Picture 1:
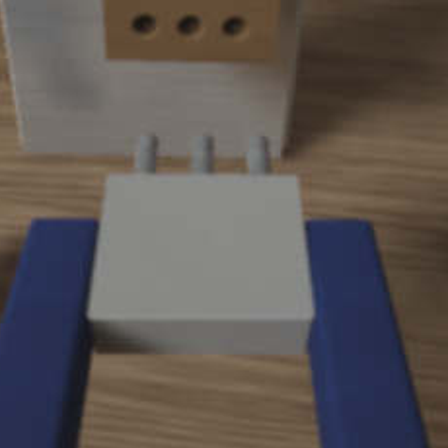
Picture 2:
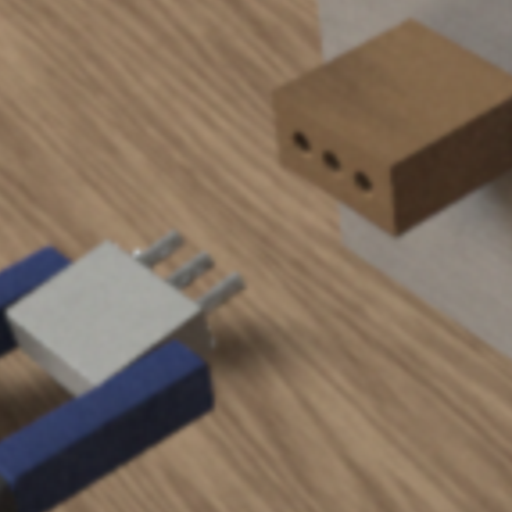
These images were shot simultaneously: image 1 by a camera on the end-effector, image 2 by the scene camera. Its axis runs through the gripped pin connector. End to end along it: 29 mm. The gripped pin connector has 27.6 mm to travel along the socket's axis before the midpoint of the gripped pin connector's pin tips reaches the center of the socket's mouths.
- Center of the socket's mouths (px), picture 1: [190, 27]
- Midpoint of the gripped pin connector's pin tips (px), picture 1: [202, 141]
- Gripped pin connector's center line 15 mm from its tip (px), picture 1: [202, 228]
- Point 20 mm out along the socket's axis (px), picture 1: [187, 95]
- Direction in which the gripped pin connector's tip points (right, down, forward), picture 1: [-0.01, -0.65, 0.76]
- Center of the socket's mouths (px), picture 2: [332, 164]
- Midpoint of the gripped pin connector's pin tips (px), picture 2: [208, 258]
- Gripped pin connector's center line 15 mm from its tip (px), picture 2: [133, 313]
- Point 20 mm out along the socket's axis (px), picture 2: [236, 218]
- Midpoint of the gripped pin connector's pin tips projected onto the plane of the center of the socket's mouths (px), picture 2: [342, 182]
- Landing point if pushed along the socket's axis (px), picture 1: [204, 39]
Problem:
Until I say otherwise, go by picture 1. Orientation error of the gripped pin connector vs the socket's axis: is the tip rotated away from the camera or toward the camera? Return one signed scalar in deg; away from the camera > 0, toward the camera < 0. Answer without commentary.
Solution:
-8
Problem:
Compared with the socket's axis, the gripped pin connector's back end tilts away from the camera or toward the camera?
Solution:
Away
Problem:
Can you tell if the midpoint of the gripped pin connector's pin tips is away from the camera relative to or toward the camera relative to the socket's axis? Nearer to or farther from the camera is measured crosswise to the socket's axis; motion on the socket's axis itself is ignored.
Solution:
Away
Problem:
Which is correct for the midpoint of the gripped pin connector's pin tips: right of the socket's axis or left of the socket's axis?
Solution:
Right
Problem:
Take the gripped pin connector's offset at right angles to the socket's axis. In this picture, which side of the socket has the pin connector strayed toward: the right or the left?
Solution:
It has strayed toward the right.
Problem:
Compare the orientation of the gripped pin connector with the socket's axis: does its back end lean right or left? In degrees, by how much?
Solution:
0°
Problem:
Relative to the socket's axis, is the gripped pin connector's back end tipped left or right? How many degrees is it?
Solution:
0°
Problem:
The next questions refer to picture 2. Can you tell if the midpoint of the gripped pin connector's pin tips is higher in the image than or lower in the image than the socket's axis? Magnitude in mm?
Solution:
3.5 mm lower
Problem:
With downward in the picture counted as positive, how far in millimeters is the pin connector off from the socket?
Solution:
+3.5 mm
